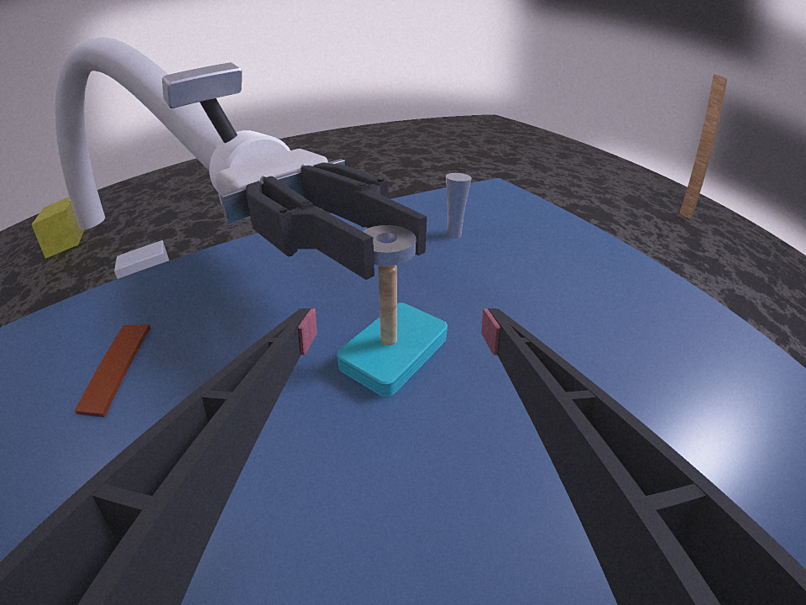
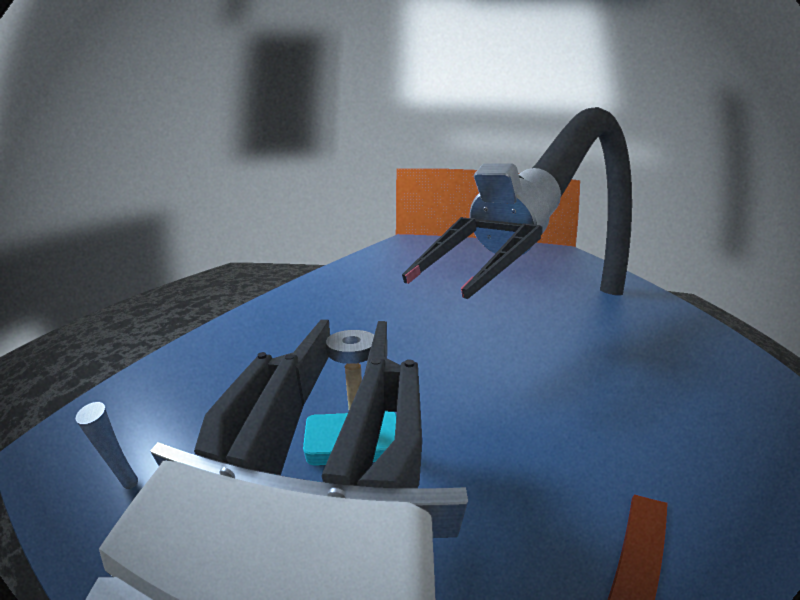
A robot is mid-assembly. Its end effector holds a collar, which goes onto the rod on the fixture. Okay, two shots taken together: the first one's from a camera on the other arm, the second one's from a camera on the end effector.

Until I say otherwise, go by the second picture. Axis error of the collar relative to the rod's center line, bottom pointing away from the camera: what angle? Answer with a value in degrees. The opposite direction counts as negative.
-0.3
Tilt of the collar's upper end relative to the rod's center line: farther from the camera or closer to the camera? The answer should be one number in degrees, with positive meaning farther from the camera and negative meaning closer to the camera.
+0.3
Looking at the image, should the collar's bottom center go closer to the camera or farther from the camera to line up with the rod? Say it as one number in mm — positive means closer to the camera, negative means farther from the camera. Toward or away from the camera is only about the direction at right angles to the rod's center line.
-0.4
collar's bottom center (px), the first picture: [386, 251]
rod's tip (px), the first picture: [387, 265]
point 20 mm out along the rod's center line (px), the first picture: [387, 234]
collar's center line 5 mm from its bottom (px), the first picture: [386, 243]
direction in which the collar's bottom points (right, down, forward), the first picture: [-0.01, 0.79, 0.62]
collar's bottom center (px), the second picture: [352, 351]
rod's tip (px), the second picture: [352, 364]
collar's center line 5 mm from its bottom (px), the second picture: [351, 344]
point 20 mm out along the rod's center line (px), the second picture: [350, 336]
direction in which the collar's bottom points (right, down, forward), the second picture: [-0.01, 0.96, 0.29]
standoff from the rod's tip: 9.5 mm
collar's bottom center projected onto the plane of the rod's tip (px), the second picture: [352, 364]
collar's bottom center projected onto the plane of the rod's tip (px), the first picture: [386, 265]
